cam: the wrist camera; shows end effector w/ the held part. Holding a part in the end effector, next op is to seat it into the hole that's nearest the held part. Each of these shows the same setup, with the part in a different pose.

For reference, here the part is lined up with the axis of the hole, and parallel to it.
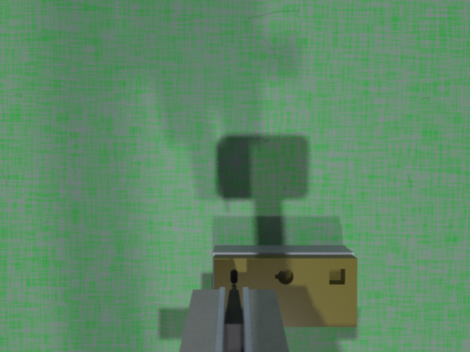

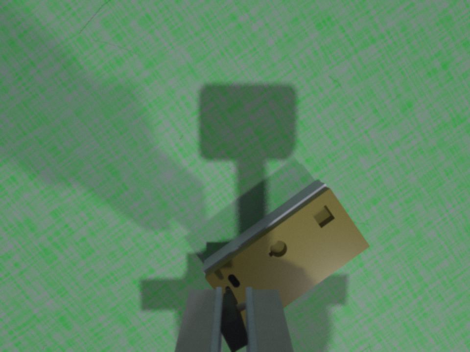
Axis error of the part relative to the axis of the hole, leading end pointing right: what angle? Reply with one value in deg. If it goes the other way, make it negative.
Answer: -1
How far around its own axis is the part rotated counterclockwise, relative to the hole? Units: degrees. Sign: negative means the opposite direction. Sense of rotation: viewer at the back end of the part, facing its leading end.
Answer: -9
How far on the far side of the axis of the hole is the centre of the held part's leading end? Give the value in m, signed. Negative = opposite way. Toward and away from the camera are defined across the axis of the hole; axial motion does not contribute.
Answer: 0.001
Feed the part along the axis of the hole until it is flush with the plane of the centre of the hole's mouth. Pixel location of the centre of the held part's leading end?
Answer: (229, 284)
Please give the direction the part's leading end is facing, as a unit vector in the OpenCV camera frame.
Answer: [-0.06, 0.02, 1.00]

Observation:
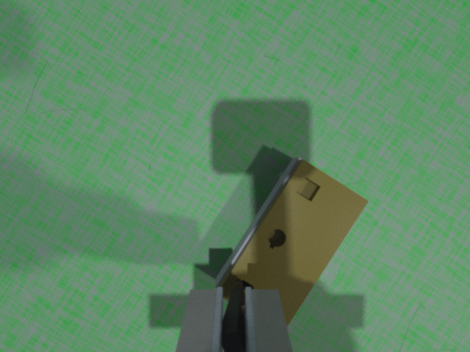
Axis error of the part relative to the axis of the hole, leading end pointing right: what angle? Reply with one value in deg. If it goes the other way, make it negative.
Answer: 6
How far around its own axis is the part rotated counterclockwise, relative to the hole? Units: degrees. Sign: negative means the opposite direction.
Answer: -38
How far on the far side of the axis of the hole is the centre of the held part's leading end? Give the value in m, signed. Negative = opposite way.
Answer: -0.002
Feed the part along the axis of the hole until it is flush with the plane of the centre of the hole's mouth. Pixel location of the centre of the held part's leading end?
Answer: (240, 282)
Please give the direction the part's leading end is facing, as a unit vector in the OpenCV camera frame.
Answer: [0.10, -0.17, 0.98]

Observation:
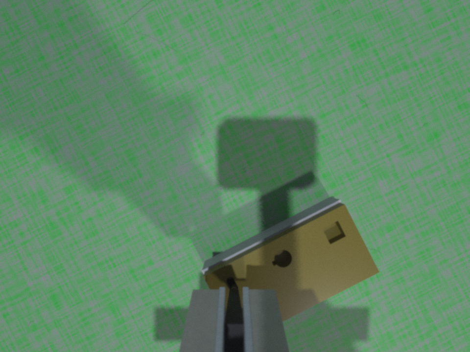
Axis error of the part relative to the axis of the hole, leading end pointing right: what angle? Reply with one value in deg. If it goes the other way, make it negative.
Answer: 0
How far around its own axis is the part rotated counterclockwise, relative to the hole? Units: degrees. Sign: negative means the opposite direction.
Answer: -27
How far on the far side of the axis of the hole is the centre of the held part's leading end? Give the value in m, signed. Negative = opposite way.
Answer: 0.002
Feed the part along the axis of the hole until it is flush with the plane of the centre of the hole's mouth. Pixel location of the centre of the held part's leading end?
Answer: (234, 287)
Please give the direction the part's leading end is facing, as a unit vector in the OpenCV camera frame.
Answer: [0.00, -0.02, 1.00]

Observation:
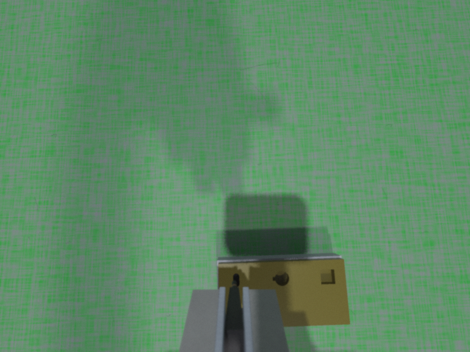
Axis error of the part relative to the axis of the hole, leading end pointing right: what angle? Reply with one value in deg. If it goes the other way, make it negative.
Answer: 0
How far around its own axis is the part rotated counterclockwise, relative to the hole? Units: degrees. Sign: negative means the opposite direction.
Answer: -2
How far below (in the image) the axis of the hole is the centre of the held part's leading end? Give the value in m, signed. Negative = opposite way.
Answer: -0.005
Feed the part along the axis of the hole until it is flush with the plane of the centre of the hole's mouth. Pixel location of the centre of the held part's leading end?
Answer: (234, 271)
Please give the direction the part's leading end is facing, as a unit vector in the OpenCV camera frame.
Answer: [0.00, -0.11, 0.99]

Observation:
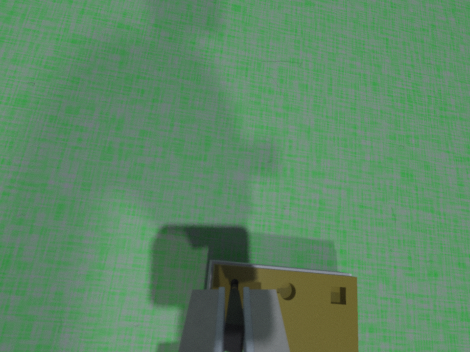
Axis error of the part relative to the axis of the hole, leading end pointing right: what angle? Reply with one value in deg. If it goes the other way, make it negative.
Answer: 9
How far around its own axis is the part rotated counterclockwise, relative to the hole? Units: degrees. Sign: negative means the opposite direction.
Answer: 0
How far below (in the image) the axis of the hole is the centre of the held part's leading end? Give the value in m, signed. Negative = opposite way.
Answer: 0.001
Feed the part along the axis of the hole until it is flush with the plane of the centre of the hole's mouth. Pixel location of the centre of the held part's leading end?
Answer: (232, 288)
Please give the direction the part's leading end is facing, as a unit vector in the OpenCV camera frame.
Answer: [0.00, -0.02, 1.00]

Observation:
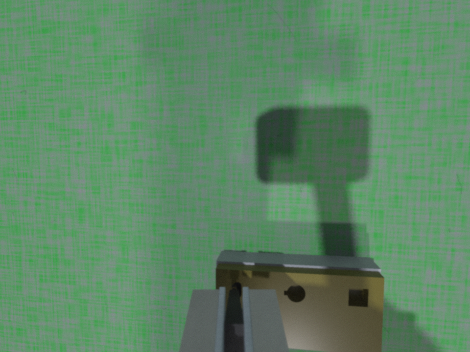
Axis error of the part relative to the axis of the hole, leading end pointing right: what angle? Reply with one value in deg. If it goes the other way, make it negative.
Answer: -7
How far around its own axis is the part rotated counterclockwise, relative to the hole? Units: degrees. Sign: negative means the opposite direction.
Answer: 0
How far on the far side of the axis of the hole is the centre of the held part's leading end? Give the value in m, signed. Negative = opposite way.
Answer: 0.000
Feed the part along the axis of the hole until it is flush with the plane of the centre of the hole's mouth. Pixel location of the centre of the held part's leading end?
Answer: (234, 288)
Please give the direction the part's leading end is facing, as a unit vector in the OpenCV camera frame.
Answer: [0.00, -0.02, 1.00]
